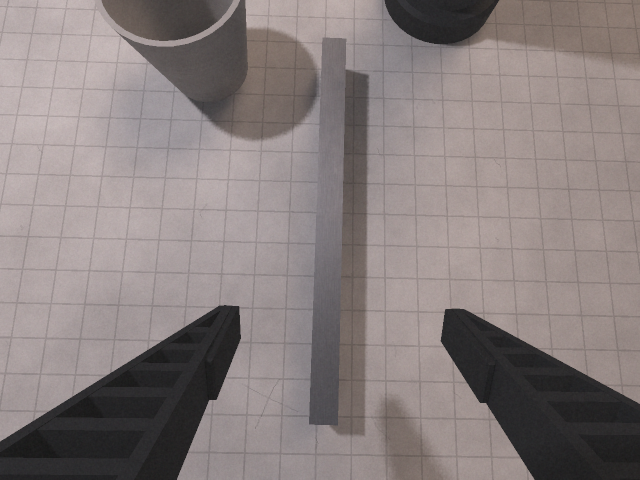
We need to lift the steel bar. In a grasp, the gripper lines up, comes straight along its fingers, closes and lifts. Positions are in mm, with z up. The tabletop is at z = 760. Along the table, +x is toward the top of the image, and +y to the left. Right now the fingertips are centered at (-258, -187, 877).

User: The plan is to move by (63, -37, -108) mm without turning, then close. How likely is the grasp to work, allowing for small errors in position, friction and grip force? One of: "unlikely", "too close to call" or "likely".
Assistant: unlikely

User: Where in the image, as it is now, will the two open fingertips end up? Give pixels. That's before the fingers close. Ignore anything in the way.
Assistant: (331, 215) and (430, 217)

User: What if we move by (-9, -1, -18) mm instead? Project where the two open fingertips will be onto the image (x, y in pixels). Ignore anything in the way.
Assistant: (252, 342) and (428, 344)
